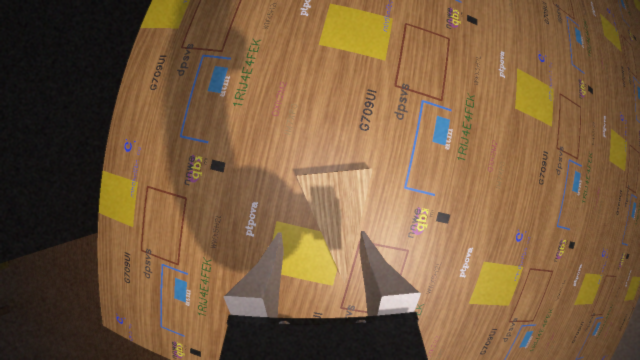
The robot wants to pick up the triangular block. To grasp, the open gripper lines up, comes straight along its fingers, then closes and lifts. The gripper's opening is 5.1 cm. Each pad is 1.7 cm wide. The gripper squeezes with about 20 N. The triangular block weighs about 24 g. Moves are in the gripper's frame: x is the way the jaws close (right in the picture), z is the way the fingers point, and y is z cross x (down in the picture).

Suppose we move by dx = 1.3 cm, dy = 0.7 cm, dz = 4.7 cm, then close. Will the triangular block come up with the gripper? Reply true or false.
true
